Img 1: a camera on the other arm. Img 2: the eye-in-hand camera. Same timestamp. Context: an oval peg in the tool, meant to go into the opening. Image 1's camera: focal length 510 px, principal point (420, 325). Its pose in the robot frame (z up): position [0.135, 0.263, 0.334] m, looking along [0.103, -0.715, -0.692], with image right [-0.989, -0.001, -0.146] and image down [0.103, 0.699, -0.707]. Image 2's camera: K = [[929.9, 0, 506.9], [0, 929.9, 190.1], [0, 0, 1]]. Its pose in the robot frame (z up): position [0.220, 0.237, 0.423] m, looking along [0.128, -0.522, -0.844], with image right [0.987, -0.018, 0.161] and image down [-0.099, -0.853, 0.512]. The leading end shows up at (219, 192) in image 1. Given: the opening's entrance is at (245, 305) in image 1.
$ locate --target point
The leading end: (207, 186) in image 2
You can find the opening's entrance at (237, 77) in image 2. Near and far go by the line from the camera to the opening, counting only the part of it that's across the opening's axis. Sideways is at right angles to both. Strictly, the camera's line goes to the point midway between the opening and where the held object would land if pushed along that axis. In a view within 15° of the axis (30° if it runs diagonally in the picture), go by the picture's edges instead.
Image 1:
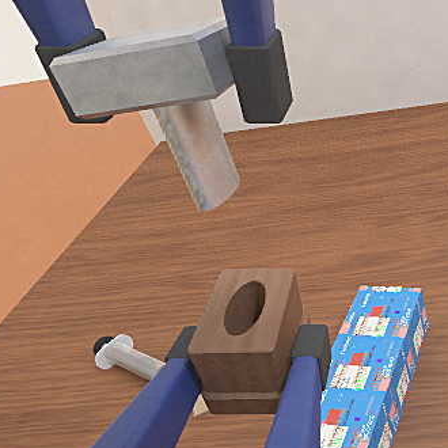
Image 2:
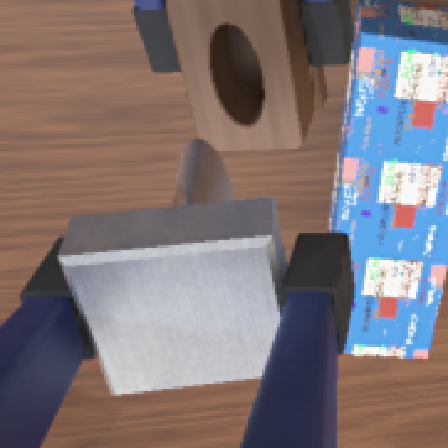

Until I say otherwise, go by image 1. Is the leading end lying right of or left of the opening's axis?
Right
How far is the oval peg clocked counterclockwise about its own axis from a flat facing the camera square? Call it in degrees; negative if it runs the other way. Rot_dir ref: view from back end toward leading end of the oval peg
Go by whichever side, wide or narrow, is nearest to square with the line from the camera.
-27
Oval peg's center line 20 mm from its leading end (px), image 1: (182, 103)
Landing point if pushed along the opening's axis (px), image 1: (249, 289)
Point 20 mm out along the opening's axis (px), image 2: (211, 125)
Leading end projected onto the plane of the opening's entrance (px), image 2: (245, 108)
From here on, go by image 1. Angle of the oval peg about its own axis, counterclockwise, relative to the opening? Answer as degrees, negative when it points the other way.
-2
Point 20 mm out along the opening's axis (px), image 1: (224, 242)
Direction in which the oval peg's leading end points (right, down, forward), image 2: [-0.16, -0.60, 0.78]
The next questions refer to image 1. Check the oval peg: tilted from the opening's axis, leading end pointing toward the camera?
Yes
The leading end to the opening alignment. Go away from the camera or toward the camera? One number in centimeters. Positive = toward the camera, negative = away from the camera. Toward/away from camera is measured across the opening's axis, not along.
+0.63
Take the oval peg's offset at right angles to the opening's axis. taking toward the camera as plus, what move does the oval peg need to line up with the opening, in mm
+6.3 mm
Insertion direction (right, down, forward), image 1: [0.00, 0.72, 0.69]
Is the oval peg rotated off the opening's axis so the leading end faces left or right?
Right
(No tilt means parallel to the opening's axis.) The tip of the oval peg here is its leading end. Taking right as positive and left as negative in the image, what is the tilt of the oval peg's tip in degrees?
5°
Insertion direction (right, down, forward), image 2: [-0.02, -0.53, 0.85]
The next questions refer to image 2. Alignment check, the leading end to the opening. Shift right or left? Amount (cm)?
Left, 0.40 cm
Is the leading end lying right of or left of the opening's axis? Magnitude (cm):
Right, 0.40 cm
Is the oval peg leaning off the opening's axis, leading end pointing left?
Yes
